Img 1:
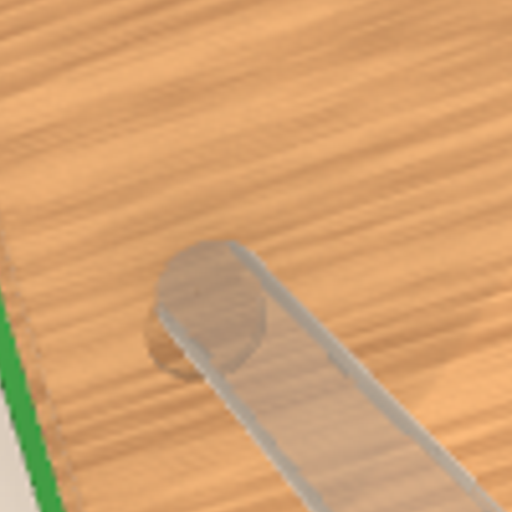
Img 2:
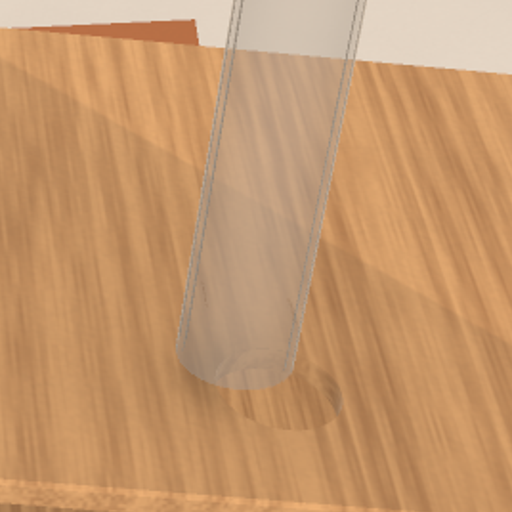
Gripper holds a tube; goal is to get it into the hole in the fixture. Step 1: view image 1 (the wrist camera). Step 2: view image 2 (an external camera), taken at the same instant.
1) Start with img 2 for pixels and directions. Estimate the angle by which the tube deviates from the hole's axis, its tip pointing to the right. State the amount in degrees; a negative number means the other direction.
3.9
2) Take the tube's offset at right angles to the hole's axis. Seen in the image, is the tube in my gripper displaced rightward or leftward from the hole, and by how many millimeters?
Leftward, 4.7 mm
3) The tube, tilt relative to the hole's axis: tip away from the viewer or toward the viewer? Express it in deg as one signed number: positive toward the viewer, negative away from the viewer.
1.9
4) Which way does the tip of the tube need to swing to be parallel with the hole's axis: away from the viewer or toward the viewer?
away
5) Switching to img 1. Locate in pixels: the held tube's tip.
(211, 293)
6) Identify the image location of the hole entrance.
(205, 326)
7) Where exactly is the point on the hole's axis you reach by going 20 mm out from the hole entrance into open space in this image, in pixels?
(260, 416)
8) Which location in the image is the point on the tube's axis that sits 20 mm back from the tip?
(277, 368)
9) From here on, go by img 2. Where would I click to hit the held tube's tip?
(234, 355)
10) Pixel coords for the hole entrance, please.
(278, 388)
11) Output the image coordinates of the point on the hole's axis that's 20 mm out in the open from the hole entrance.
(329, 211)
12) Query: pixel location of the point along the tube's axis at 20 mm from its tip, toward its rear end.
(269, 167)
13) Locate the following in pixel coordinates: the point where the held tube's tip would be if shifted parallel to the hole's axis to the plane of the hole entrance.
(228, 378)
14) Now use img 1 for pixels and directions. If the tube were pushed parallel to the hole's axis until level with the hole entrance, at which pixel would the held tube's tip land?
(204, 282)
